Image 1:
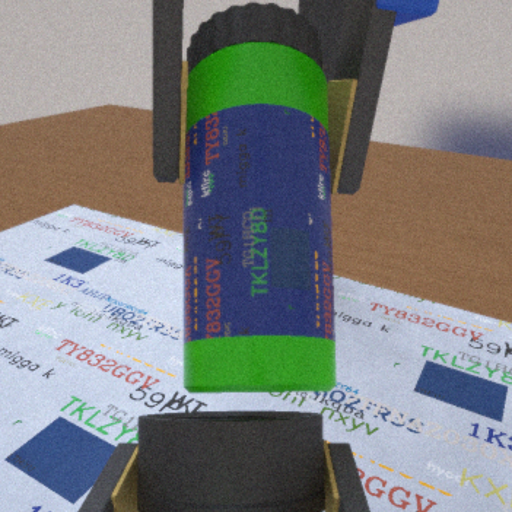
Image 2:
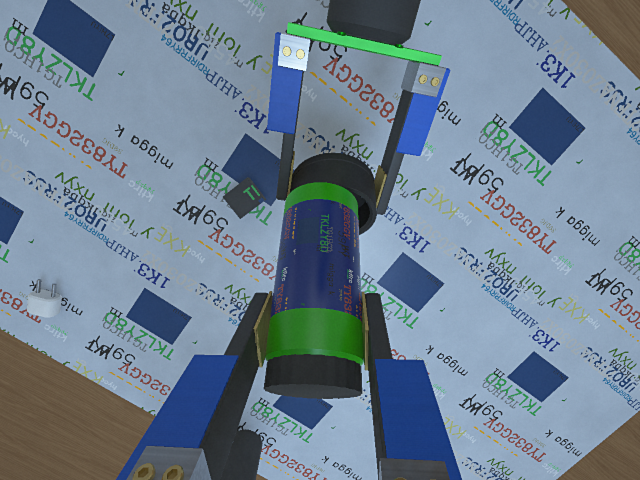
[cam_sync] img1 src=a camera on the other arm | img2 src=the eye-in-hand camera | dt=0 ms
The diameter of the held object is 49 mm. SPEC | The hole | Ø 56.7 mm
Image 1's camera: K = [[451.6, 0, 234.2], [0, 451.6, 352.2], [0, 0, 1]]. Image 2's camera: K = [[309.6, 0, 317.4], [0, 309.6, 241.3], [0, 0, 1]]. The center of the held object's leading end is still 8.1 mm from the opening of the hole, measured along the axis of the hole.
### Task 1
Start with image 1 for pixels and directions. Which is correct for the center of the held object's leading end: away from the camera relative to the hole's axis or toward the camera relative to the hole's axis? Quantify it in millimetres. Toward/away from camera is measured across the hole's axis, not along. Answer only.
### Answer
toward, 21 mm

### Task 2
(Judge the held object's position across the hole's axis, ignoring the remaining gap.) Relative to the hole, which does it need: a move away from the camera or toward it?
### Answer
away
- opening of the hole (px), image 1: (230, 414)
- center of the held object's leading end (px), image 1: (259, 392)
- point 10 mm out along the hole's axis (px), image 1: (230, 387)
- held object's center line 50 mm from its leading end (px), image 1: (256, 241)
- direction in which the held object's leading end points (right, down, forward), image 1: [0.01, 1.00, -0.09]
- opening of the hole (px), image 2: (331, 216)
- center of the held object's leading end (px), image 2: (321, 205)
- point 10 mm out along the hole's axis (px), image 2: (331, 227)
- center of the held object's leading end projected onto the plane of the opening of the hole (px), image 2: (321, 196)
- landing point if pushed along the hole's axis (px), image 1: (259, 417)
